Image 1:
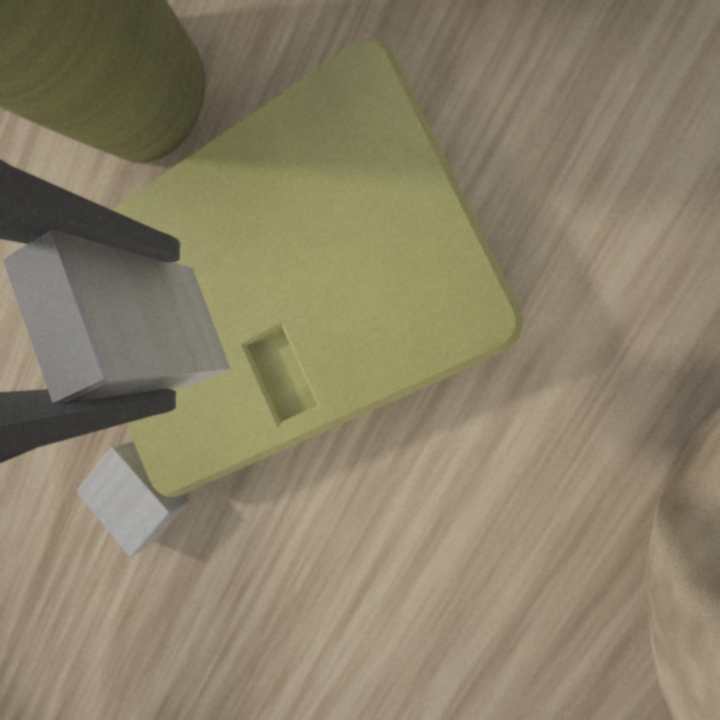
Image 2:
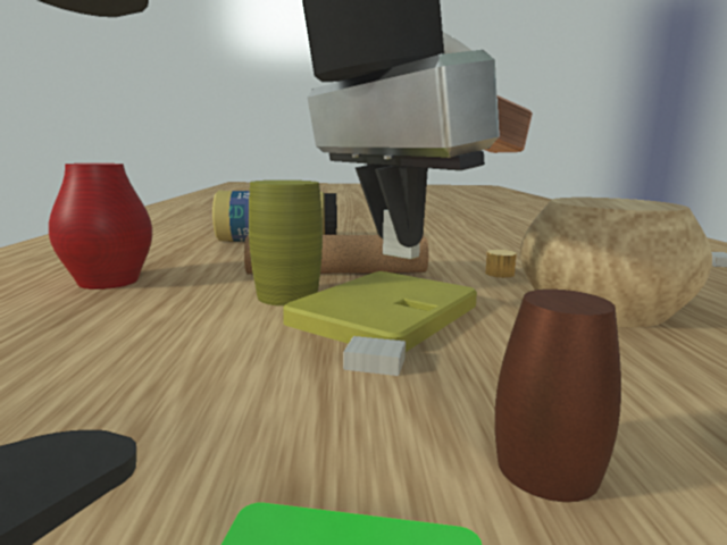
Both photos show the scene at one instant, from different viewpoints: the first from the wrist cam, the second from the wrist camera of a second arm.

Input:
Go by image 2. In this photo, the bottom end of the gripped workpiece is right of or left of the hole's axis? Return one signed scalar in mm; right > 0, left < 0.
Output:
-9.1
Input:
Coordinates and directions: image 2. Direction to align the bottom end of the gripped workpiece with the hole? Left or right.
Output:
right
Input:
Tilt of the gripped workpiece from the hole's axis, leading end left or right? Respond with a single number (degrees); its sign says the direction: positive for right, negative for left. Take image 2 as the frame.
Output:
0.0
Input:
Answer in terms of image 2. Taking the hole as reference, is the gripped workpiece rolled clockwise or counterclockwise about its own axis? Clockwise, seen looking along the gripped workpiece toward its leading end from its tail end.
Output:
clockwise
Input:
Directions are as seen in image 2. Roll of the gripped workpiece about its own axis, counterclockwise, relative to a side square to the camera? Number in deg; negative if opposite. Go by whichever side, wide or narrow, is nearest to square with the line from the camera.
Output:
-33.1
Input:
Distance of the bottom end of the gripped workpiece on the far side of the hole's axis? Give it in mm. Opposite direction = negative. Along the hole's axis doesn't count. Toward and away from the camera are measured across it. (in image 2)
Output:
5.5
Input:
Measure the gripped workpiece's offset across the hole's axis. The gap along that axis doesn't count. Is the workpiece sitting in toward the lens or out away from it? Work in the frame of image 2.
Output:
out
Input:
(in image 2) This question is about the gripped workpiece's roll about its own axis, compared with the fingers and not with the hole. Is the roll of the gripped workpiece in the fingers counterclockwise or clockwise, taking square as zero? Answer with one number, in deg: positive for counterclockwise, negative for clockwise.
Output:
25.1
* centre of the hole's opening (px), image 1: [279, 375]
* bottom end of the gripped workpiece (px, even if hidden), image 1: [192, 327]
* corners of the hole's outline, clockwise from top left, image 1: [244, 345], [280, 326], [316, 405], [279, 422]
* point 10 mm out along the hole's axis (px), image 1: [259, 378]
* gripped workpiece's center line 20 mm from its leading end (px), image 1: [86, 320]
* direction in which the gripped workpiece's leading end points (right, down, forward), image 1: [0.24, -0.04, 0.97]
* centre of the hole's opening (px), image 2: [415, 304]
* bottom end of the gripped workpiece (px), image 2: [400, 255]
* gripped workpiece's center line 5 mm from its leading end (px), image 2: [401, 246]
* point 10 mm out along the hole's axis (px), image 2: [416, 286]
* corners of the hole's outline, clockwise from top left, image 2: [395, 303], [404, 299], [436, 305], [427, 310]
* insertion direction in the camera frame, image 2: [-0.02, 0.97, 0.25]
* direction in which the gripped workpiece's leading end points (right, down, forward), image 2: [-0.02, 0.97, 0.25]
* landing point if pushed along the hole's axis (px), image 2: [399, 300]
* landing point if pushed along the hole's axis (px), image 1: [263, 332]
